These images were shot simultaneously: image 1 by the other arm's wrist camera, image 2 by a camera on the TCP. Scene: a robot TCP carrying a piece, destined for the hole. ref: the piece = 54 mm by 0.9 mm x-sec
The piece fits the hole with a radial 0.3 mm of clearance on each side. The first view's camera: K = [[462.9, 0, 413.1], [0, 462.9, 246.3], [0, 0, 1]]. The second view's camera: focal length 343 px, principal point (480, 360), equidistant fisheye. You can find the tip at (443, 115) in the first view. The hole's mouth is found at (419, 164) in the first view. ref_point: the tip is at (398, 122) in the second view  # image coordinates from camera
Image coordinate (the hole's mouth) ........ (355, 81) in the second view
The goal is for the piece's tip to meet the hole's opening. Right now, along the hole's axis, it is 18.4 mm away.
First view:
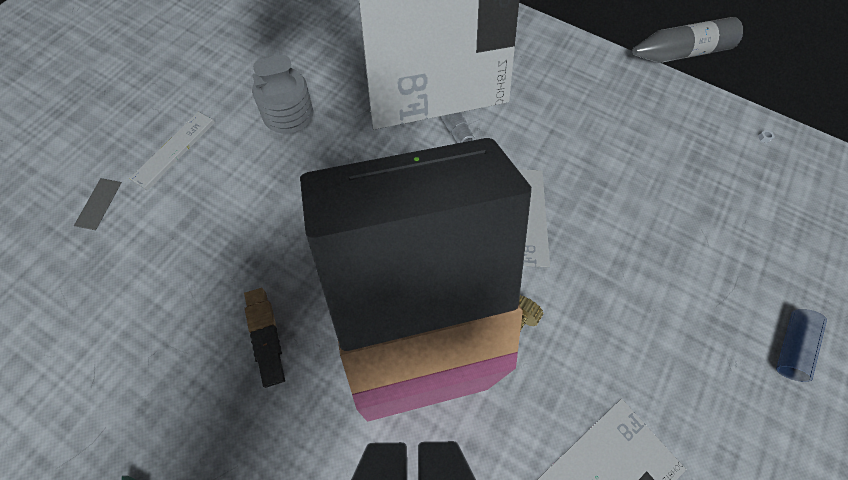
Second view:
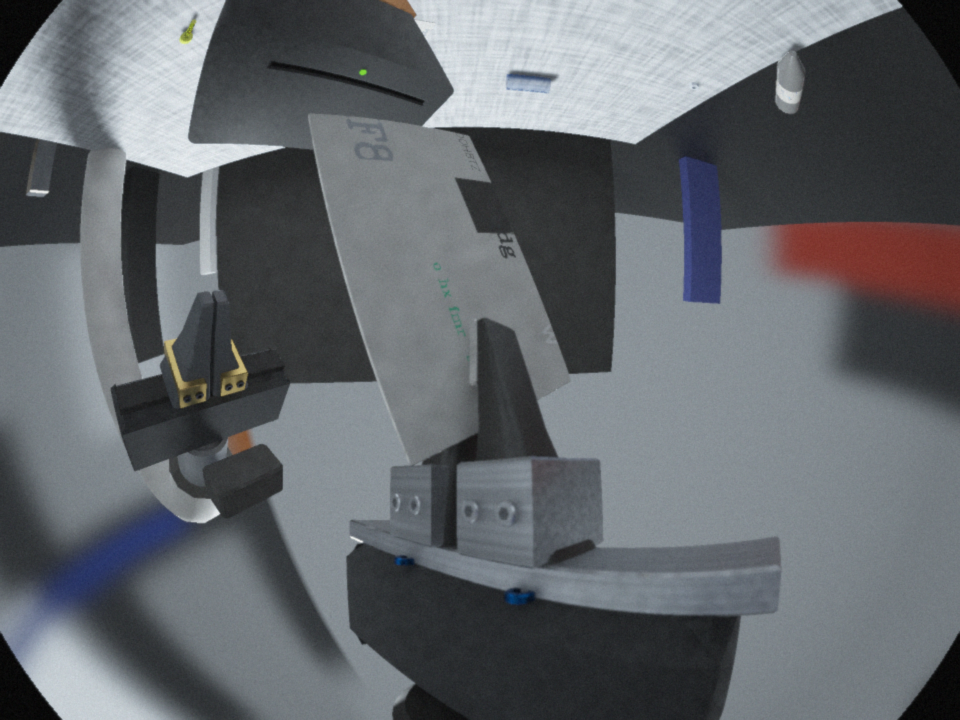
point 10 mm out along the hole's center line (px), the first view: (417, 142)
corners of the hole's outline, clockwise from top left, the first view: (352, 176), (482, 151), (484, 153), (352, 179)
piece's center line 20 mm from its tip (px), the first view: (443, 60)
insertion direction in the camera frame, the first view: [0.08, 0.75, 0.66]
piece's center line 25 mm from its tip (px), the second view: (422, 187)
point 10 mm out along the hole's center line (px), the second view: (360, 99)
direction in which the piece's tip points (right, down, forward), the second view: [-0.35, -0.94, 0.02]
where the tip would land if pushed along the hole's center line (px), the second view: (386, 88)
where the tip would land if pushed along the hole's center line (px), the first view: (444, 158)
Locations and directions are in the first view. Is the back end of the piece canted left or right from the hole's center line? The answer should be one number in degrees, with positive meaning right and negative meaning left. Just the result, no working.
2
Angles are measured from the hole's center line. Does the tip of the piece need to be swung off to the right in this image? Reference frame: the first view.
Yes.
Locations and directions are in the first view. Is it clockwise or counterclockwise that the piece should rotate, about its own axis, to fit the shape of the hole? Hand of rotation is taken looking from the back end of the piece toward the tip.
clockwise
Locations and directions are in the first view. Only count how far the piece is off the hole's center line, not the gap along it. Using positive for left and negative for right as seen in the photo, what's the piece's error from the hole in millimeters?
-10.2 mm
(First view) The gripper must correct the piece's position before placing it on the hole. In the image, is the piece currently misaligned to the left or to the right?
To the right
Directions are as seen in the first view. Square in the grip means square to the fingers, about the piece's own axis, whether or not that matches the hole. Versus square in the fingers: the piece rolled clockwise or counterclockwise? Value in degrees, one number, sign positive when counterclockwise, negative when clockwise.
6
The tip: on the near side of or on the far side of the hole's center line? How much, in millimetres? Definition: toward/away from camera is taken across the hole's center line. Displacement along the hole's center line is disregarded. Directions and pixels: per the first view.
3.3 mm to the far side
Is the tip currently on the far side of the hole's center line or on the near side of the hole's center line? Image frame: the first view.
far side
